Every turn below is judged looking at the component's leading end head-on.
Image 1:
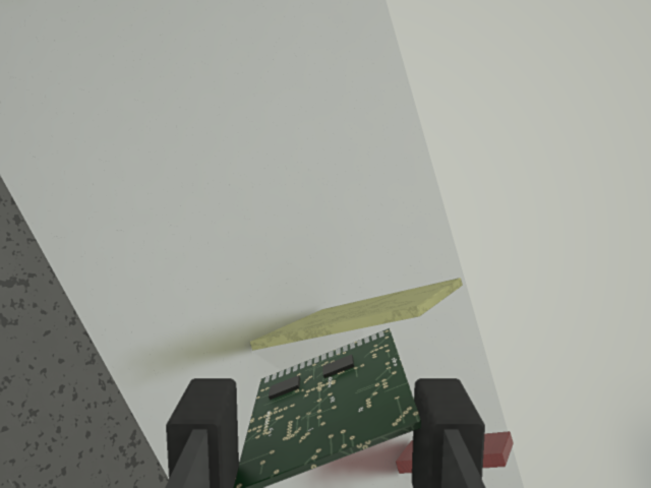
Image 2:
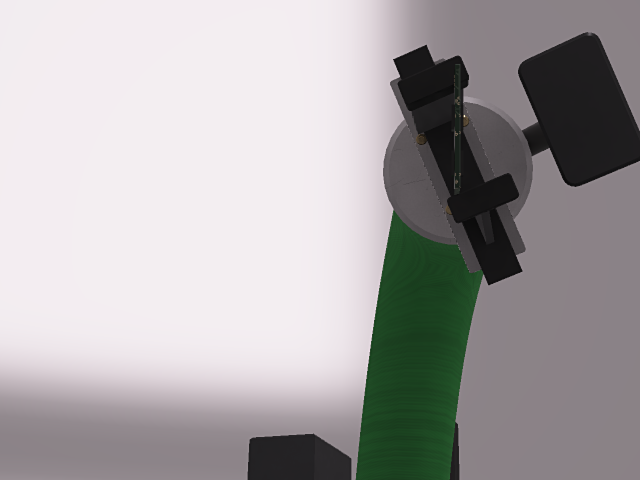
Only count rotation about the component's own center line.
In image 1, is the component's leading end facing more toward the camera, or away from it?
away

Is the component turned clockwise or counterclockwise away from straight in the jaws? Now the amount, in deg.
clockwise, 23°
